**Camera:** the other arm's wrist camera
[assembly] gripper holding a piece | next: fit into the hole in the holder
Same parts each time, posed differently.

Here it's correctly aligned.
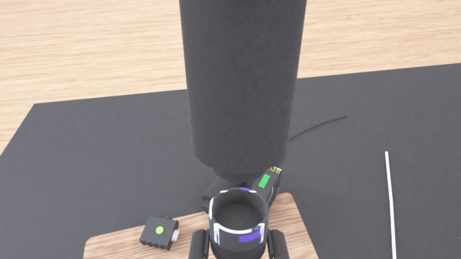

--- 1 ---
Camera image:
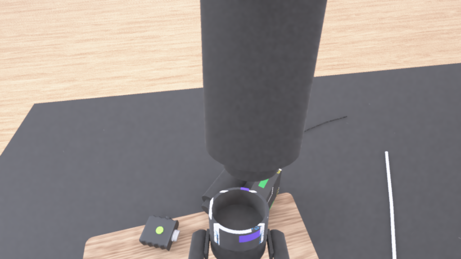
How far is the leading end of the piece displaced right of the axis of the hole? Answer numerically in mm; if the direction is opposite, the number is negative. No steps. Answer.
+5

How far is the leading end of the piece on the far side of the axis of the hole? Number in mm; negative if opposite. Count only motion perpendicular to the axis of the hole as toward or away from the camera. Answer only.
0

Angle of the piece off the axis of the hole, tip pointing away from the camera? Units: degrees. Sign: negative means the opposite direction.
-1

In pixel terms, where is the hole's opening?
(238, 208)

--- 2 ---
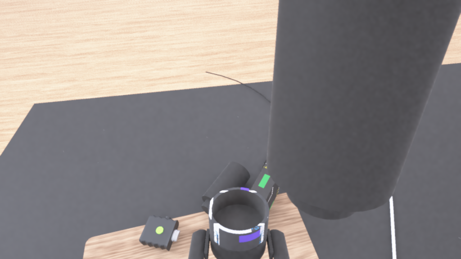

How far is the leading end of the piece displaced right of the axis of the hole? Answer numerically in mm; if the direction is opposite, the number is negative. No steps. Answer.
+30

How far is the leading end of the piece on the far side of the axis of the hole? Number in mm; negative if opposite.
-16

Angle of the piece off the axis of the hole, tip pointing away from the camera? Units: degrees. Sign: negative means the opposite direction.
-2

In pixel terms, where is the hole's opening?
(238, 208)

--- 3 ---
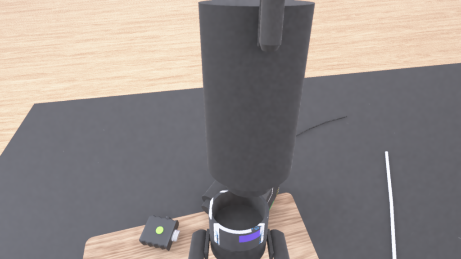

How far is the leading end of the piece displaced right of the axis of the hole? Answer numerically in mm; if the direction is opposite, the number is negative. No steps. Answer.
+4

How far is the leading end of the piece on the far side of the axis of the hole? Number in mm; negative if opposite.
+8

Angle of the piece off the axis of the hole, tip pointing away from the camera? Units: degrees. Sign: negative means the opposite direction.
0

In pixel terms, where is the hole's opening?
(238, 208)

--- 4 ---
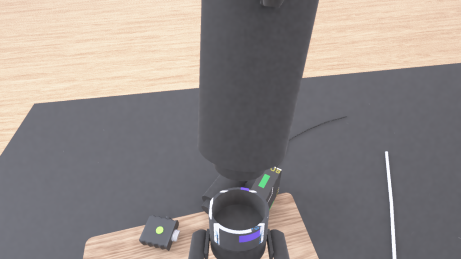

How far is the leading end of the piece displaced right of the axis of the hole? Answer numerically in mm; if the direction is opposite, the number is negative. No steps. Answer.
0

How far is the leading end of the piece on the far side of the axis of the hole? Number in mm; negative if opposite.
+6

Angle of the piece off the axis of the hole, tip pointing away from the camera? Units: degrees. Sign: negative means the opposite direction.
-2

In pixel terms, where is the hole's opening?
(238, 208)

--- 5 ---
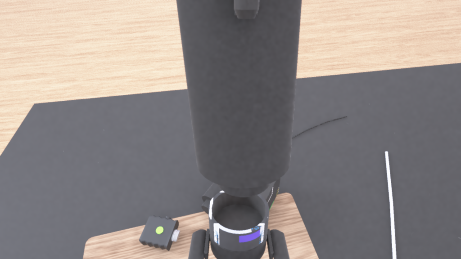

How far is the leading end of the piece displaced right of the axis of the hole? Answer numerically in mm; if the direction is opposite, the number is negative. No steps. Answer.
+2

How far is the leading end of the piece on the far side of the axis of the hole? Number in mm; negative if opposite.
-1

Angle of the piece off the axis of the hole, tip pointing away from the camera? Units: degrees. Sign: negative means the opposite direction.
-2

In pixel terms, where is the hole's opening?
(238, 208)

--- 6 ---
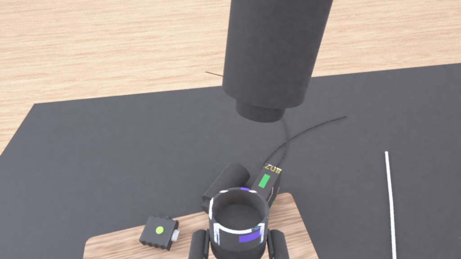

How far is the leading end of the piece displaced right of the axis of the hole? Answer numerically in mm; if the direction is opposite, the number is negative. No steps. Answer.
+7

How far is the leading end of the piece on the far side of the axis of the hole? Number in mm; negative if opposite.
+24

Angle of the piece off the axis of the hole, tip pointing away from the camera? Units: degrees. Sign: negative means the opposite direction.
0

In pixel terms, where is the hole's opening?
(238, 208)

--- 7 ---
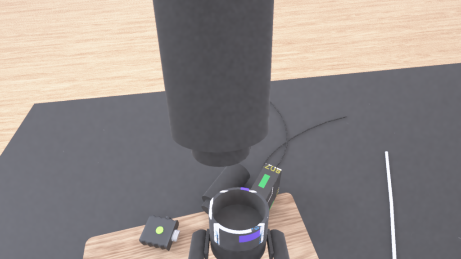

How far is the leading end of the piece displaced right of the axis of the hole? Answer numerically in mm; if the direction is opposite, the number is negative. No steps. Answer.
-7

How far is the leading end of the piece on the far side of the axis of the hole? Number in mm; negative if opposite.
0

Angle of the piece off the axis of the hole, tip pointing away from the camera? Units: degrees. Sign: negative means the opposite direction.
-4

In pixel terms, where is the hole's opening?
(238, 208)
